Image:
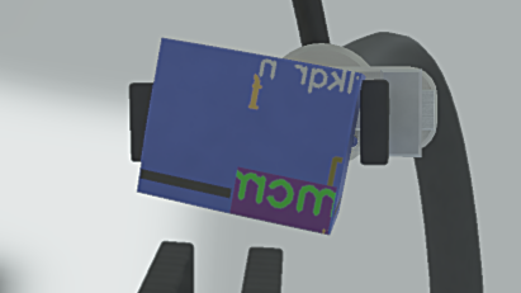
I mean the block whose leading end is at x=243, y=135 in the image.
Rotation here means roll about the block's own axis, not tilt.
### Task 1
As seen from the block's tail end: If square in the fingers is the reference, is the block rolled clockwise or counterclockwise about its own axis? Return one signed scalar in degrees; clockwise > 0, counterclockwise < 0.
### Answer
-11
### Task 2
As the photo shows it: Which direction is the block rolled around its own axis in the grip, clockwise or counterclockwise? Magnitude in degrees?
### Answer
Clockwise, 11°
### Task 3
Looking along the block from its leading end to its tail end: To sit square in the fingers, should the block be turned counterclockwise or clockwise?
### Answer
Counterclockwise
